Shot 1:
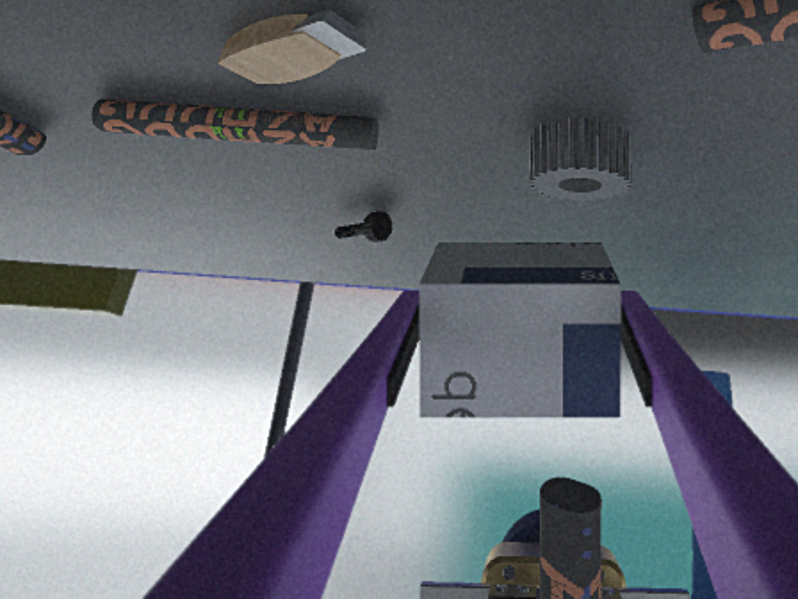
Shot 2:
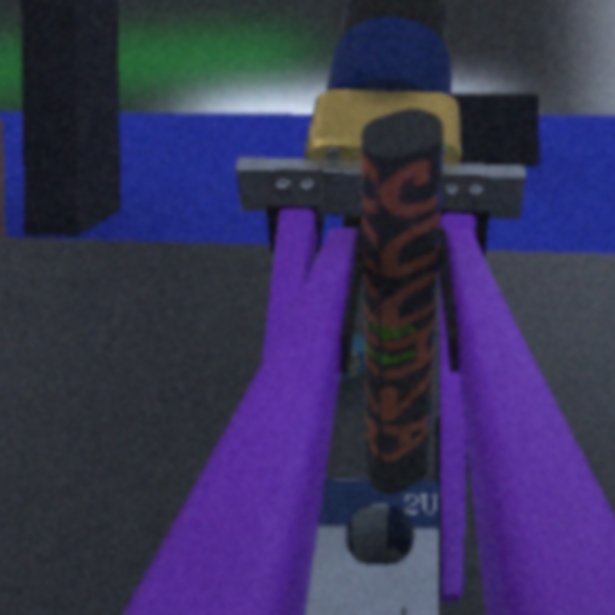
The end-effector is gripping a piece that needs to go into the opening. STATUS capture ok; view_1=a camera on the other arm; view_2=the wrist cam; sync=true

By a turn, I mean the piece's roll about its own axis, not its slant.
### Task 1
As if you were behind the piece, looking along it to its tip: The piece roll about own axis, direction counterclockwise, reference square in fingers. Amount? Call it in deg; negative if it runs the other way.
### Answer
26
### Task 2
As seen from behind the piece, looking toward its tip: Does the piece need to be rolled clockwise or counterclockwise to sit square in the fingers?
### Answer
clockwise
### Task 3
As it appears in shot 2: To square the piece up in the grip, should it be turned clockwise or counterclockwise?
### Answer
clockwise
